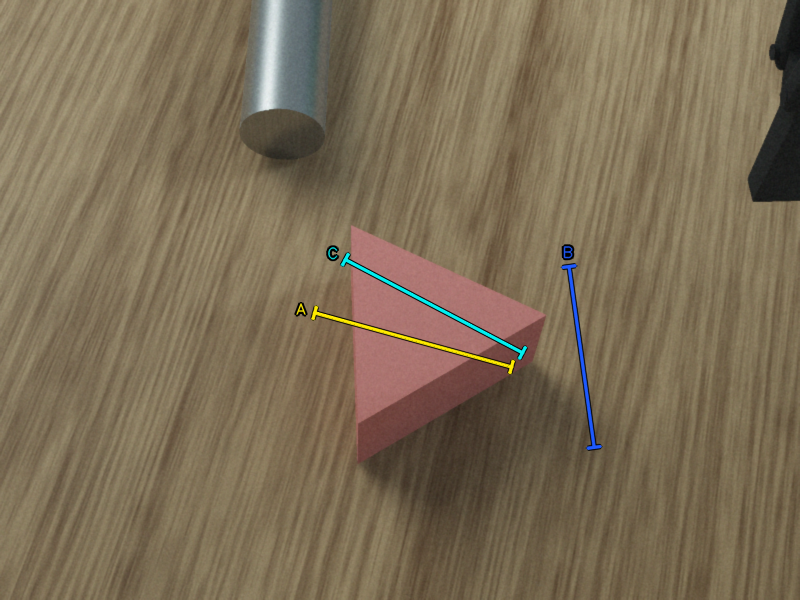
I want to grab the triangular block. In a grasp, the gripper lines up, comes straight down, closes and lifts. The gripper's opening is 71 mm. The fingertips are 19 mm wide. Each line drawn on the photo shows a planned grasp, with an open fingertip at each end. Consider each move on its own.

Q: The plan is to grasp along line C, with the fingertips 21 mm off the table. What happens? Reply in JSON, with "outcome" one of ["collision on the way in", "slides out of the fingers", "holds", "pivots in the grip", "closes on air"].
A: {"outcome": "collision on the way in"}

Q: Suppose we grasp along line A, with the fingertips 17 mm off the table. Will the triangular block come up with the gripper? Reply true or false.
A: false

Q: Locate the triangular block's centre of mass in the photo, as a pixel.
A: (416, 342)
